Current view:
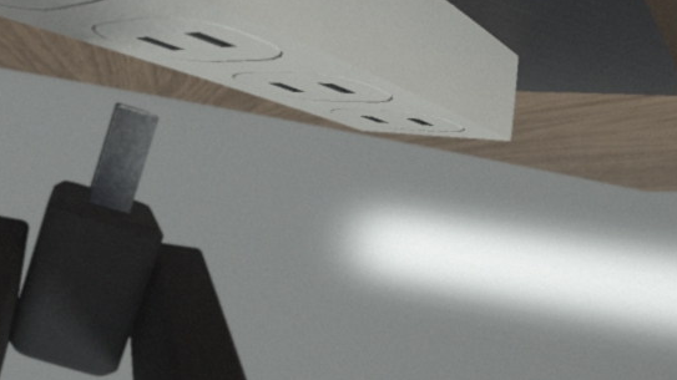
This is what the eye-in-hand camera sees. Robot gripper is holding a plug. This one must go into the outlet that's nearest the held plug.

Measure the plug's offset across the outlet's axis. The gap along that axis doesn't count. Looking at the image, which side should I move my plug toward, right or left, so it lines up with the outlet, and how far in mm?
Right, 6 mm
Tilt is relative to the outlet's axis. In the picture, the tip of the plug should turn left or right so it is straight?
left
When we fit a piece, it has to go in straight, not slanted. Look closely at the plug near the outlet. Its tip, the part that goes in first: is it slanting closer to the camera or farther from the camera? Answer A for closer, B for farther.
A
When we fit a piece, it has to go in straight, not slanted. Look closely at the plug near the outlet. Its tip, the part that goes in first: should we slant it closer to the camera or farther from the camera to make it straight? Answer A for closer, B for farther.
B
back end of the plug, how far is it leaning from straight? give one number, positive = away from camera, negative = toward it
+5.9°
